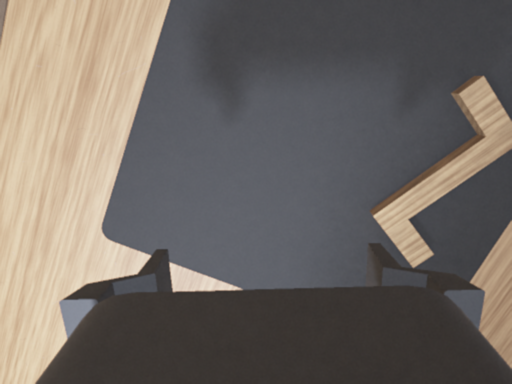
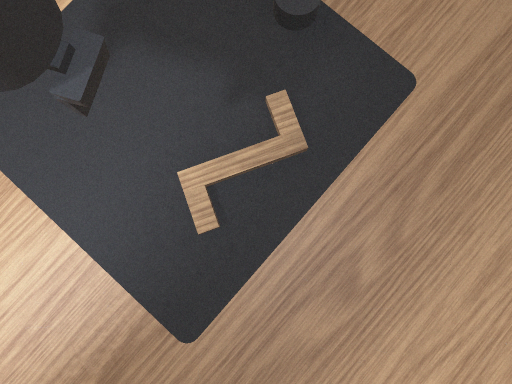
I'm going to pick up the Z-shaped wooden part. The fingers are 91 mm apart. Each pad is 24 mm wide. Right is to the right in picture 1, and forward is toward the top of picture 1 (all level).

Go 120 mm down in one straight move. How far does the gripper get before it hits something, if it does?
About 114 mm
